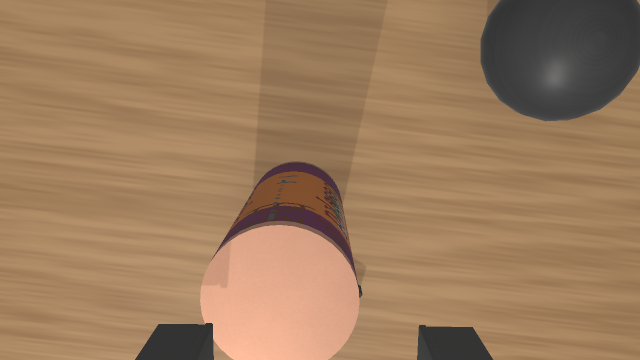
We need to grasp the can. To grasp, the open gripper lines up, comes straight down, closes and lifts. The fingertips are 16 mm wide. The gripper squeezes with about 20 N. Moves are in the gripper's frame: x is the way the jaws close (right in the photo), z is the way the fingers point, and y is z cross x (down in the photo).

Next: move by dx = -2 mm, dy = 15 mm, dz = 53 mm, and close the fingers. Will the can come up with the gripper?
No.

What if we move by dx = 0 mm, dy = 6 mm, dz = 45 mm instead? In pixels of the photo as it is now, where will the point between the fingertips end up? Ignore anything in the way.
(316, 303)

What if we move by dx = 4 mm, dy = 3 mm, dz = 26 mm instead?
(327, 318)
